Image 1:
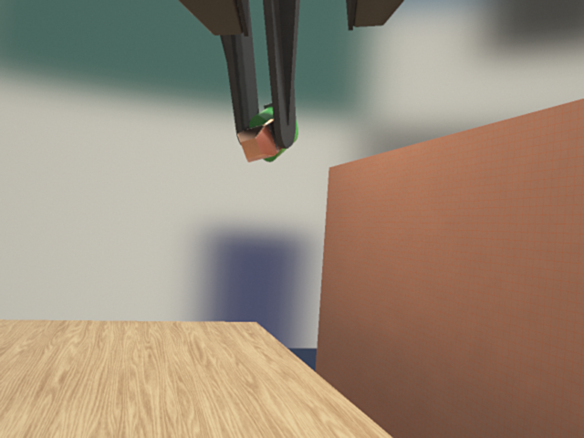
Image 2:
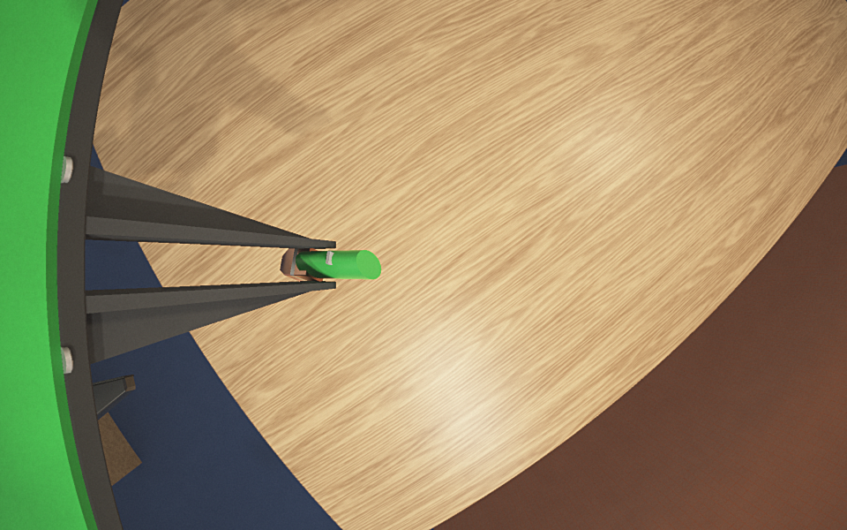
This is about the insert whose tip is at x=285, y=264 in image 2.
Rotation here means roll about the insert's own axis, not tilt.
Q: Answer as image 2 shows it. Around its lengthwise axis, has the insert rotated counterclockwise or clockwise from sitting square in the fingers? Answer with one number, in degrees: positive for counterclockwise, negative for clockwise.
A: -15
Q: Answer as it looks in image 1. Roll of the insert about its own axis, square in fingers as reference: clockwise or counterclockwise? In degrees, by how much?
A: 15° counterclockwise
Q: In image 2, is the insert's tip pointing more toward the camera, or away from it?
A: Away
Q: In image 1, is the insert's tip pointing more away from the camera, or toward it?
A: Toward
